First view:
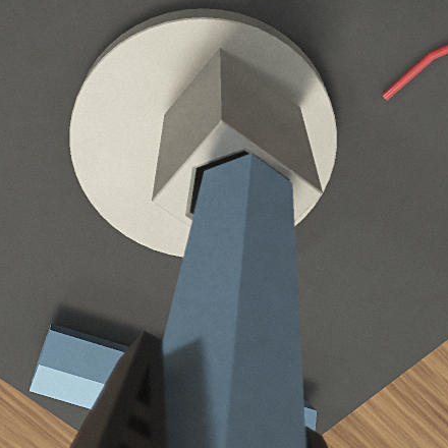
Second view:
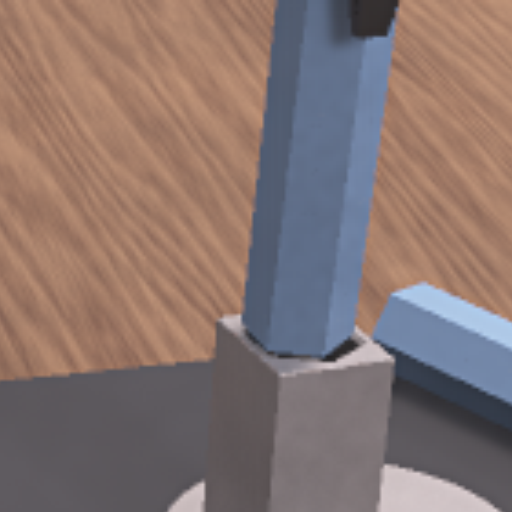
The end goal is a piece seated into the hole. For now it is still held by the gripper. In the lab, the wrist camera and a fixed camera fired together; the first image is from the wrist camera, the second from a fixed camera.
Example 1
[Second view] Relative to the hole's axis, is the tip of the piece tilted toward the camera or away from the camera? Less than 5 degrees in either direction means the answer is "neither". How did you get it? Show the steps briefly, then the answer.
If it were straight, the piece would be seen about 66° from end-on
It's seen about 59° from end-on
Its back end leans 66 - 59 = 7° toward the camera, so its tip points away from the camera
So: Away
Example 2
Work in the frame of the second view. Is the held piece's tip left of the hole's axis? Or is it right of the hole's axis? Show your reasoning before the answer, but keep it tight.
Tip at (297, 328), hole at (305, 337)
Gap along the axis ≈ 1.7 mm
Pushed straight in, it lands at (296, 335)
Its miss has a component of 8.5 px left
Scale that way ≈ 4.58 px/mm
Offset = 8.5 / 4.58 = 1.9 mm
So: Left
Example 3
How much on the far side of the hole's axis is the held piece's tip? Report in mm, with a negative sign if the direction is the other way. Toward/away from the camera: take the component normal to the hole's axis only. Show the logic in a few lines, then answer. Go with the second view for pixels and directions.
The second view: tip at (297, 328), hole at (305, 337)
The first view: tip at (245, 200), hole at (236, 197)
Let g be the gap along the axis, d the offset away from the second view's camera, and s the offset to the right in the second view
s ≈ -1.9 mm
In the second view it looks 1.8 mm out along the axis: 0.92 g + 0.4 d = 1.8
In the first view it looks 0.8 mm out along the axis: 0.5 g + 0.81 d + 0.29 s = 0.8
Solving: g = 1.7 mm, d = 0.6 mm
So: +0.6
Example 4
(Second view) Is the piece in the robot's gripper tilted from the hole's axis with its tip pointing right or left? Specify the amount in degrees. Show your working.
Tip at (297, 328)
50 mm back along its center line: (322, 120)
If it were straight, that would be at (316, 106)
The difference has a component of 7.3 px right
At about 4.8 px/mm, that's 7.3 / 4.8 = 1.5 mm
Its back end leans asin(1.5 / 50) = 2° that way, so its tip points left
So: Left, 2 degrees
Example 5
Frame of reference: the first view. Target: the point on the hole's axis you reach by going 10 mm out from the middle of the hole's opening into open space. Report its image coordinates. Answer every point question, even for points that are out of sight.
(238, 219)
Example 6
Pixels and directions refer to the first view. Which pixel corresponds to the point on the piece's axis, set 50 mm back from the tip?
(233, 316)
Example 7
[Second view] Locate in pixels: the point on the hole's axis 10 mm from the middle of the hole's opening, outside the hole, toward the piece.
(308, 294)
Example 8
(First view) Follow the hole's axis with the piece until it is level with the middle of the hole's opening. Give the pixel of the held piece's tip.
(244, 197)
